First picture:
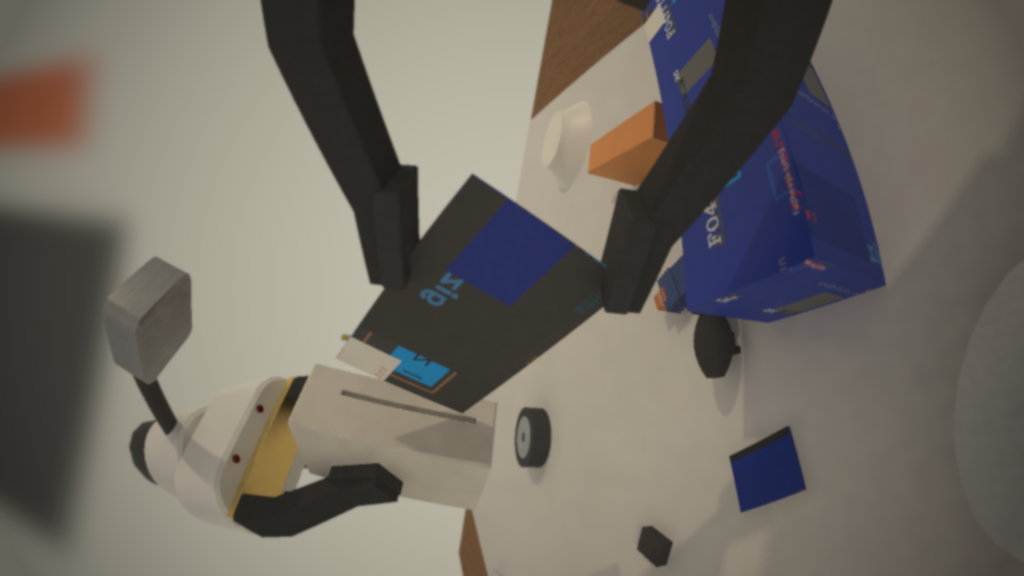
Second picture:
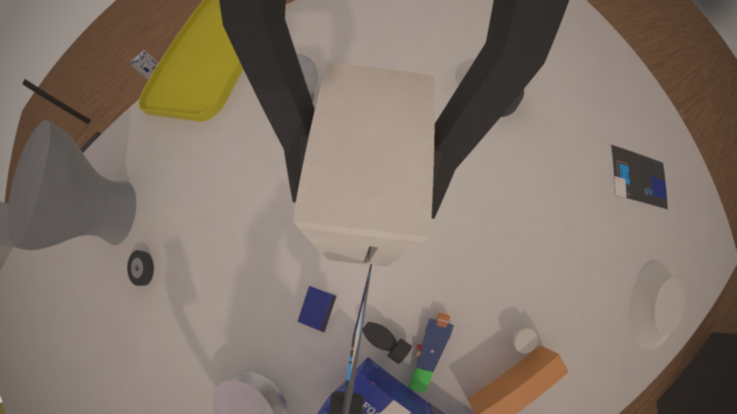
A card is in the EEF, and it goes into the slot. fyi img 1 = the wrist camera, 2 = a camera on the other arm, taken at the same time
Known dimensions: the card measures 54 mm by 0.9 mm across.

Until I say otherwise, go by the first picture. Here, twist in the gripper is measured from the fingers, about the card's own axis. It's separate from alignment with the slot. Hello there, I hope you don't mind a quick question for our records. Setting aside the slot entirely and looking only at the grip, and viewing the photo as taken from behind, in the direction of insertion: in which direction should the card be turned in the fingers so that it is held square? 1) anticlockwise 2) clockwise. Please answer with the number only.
2
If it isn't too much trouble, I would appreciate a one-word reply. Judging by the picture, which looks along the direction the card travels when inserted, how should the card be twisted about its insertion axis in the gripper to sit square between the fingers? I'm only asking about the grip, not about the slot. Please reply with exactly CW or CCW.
CW
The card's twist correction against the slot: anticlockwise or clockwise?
The twist correction is clockwise.
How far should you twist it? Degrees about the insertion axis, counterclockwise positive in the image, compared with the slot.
-5
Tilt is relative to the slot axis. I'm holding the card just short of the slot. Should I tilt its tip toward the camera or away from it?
Toward the camera.
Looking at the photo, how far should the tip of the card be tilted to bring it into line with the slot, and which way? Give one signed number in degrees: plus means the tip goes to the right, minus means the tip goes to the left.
26°
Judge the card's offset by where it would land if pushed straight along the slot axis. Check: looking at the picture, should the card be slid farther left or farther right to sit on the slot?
Farther right
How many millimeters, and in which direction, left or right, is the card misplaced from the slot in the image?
2.4 mm, left
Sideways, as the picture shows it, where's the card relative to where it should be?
Too far left
